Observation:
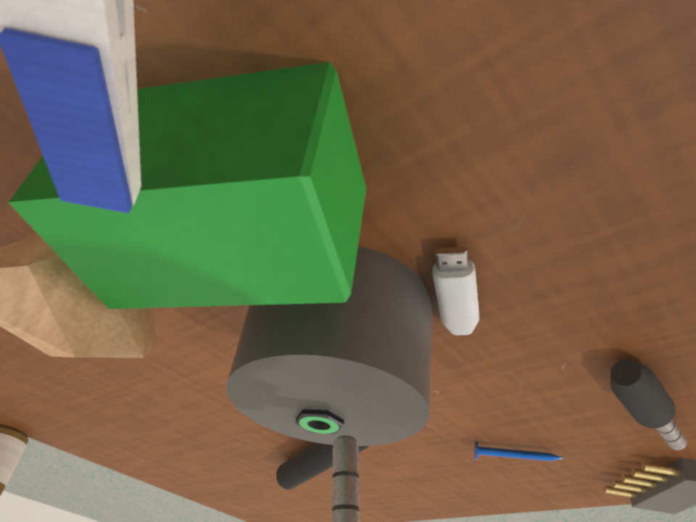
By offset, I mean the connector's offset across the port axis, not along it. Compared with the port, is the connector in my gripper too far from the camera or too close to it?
It's too close to the camera.
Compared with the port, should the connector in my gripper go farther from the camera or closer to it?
It should go farther from the camera.
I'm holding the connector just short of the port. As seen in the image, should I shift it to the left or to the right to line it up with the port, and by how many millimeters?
To the left, 7.4 mm
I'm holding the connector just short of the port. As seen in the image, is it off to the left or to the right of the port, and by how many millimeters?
To the right, 7.4 mm
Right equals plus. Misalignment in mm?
7.4 mm
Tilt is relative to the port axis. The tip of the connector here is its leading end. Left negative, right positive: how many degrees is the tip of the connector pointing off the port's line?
-7°
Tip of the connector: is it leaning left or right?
Left.
